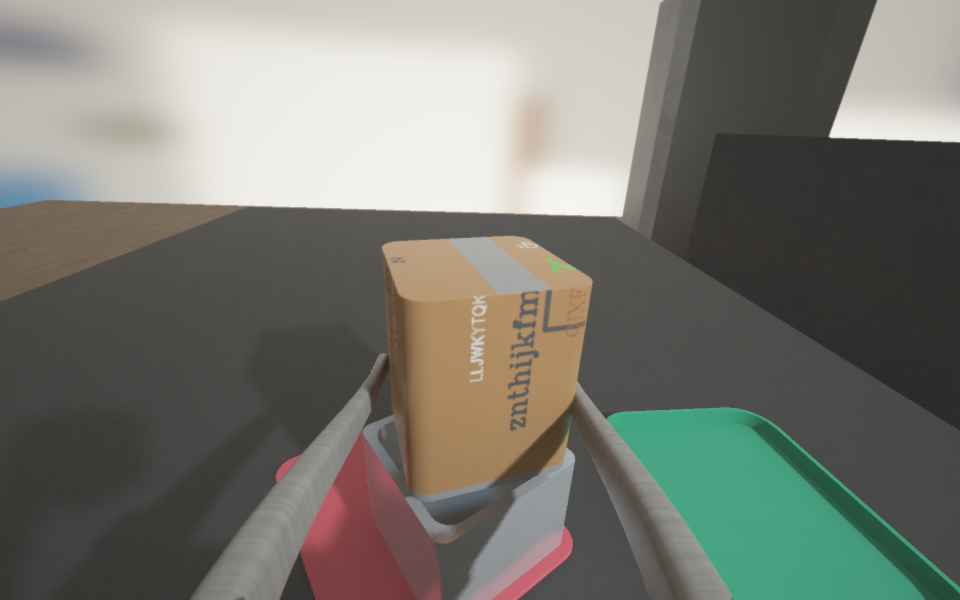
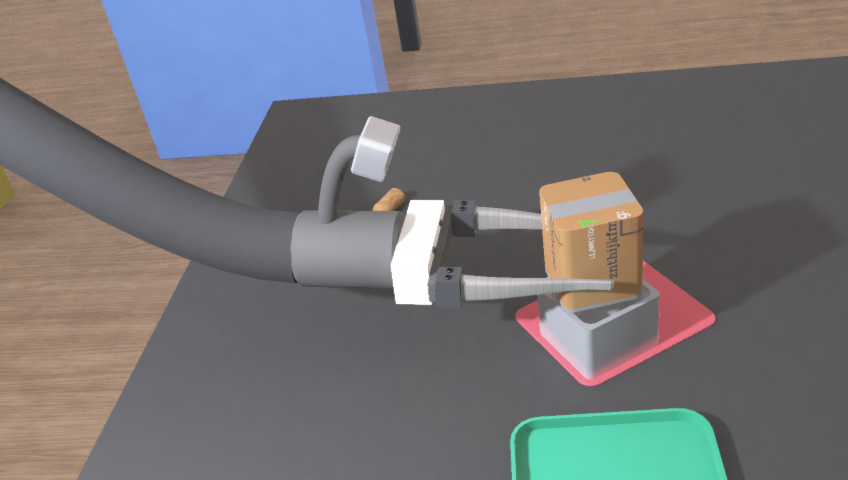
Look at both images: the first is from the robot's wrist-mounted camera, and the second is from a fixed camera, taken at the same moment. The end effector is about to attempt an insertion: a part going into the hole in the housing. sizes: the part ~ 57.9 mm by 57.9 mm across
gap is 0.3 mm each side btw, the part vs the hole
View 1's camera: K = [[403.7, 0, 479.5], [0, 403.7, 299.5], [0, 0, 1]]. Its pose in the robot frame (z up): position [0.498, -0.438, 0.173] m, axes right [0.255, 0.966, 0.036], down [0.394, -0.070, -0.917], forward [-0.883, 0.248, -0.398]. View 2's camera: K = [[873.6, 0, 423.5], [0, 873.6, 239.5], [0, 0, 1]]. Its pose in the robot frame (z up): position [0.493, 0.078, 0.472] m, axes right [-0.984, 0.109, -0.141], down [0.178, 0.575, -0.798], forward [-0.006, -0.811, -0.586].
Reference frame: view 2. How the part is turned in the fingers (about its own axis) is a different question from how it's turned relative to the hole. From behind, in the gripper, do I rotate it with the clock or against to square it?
with
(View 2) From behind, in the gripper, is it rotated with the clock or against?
against
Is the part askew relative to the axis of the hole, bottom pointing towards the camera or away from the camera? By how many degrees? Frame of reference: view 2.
0.0 degrees
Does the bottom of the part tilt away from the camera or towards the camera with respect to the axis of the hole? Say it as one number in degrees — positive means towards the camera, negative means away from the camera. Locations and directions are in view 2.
0.0
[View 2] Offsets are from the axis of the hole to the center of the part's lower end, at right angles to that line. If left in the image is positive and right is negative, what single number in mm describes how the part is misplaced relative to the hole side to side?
+2.7 mm
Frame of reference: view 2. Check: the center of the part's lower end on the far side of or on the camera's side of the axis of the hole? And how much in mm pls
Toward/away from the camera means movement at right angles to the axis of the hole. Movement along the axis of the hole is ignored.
2.1 mm to the camera's side
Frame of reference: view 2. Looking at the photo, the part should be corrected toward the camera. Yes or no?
No
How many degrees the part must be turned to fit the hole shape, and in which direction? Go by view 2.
18.6° counterclockwise
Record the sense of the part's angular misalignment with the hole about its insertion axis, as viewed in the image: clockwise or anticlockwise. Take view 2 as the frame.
clockwise
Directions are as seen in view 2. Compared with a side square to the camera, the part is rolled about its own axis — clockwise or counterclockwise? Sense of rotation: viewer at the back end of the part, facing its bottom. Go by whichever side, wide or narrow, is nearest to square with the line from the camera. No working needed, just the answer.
counterclockwise
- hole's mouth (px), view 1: (465, 442)
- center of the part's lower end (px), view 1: (471, 429)
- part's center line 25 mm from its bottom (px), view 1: (473, 377)
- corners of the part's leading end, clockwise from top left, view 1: (390, 397), (511, 378), (571, 468), (410, 507)
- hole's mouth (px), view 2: (596, 288)
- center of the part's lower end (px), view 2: (592, 280)
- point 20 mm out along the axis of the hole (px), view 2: (596, 267)
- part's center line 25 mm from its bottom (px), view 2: (591, 253)
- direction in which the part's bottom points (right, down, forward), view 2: [0.14, 0.80, 0.59]
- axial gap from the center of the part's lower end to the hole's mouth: 9.6 mm
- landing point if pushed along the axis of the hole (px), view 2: (592, 290)
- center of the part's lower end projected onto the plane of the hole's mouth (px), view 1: (470, 447)
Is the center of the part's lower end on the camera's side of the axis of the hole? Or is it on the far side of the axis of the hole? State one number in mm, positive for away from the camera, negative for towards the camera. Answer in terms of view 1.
-2.7
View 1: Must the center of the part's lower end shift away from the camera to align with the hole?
yes
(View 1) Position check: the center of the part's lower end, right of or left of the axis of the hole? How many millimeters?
2.1 mm right
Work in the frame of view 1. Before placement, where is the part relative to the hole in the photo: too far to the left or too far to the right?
It's too far to the right.
